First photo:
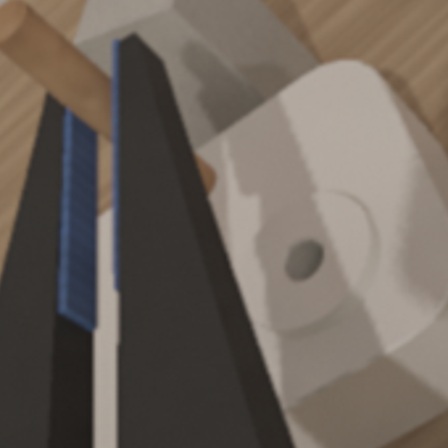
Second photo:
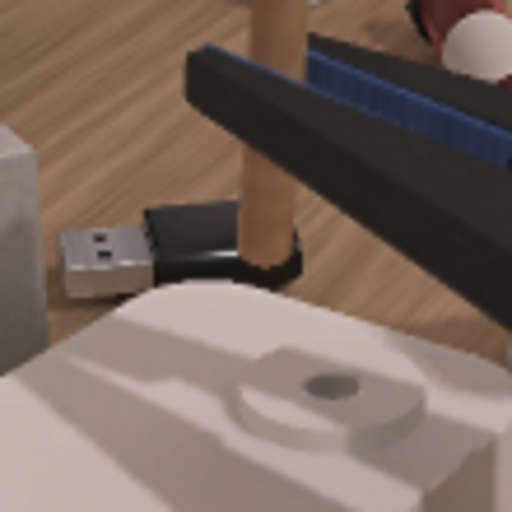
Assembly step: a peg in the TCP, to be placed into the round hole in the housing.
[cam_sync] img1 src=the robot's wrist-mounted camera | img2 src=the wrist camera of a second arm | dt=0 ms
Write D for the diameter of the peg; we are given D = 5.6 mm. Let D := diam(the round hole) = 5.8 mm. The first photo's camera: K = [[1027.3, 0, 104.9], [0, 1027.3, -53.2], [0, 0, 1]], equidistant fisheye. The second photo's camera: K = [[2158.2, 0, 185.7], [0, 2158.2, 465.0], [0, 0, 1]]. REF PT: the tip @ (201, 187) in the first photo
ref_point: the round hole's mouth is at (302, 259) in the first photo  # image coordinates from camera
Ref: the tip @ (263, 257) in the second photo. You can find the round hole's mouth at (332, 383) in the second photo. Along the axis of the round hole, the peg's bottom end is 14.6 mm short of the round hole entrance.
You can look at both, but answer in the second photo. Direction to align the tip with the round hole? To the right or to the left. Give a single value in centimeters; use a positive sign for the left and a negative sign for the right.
-0.70
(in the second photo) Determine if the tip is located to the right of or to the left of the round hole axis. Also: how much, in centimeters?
0.70 cm left
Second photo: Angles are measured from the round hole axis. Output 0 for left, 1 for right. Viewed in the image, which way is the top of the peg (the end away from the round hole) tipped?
1
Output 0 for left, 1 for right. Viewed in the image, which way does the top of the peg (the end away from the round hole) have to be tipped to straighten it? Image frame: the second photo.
0
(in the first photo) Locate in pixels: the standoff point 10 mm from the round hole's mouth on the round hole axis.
(258, 221)
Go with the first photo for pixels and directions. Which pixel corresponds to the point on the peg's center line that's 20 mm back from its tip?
(99, 101)
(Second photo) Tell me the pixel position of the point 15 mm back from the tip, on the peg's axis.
(272, 119)
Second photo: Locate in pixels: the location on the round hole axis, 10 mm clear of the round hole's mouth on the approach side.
(332, 297)
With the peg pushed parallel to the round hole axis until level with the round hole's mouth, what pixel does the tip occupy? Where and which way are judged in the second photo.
(265, 383)
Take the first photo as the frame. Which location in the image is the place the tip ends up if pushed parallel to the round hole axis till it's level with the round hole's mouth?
(267, 242)
